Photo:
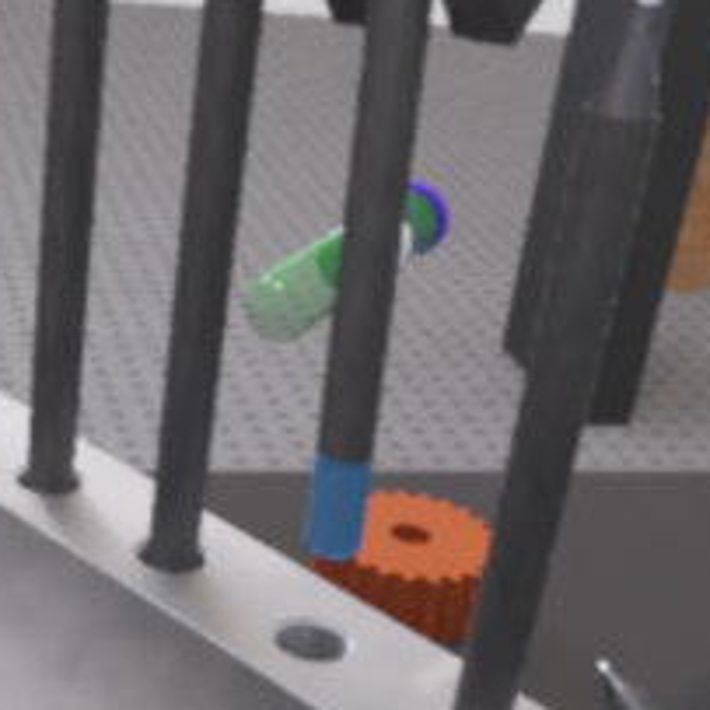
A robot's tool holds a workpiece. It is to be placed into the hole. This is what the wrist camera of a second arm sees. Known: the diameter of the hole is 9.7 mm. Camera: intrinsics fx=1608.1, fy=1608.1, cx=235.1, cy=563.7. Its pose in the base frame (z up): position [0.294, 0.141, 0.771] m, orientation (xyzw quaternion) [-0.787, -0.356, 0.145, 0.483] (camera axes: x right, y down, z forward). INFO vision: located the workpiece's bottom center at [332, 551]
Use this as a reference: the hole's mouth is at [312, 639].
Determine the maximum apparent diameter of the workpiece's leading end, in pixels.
42 px
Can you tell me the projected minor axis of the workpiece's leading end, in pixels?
15 px
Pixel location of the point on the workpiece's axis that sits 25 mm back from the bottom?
[356, 360]
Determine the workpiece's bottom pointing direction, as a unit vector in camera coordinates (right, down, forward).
[-0.09, 0.92, 0.37]
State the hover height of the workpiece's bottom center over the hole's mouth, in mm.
13 mm
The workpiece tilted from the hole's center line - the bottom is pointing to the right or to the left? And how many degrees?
Right, 2°
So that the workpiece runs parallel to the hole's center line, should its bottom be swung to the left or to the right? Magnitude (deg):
Left, 2°
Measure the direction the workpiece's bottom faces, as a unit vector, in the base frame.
[0.11, -0.08, -0.99]
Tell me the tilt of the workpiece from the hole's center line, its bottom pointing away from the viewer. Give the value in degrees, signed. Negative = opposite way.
-8
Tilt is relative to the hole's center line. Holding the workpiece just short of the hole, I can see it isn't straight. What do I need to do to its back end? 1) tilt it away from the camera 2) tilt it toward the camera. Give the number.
2
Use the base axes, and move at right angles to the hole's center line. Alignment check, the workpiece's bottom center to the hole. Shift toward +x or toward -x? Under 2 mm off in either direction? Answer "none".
none
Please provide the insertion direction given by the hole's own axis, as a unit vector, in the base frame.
[0.00, 0.00, -1.00]
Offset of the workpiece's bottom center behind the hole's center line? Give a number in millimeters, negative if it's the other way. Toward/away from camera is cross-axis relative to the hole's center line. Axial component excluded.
1
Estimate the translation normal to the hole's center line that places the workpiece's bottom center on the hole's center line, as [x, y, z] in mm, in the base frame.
[-0.1, -0.8, 0.0]
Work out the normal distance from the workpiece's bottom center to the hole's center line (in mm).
1 mm
